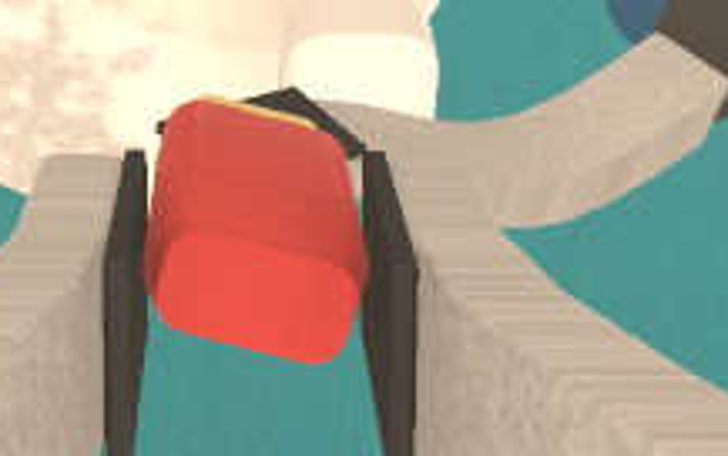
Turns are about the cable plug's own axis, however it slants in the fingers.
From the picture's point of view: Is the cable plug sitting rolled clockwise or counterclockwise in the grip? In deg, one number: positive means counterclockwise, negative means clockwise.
-14.7
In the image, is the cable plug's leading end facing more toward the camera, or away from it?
away
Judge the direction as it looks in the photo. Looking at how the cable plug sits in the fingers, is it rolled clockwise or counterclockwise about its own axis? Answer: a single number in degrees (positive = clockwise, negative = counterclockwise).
14.7
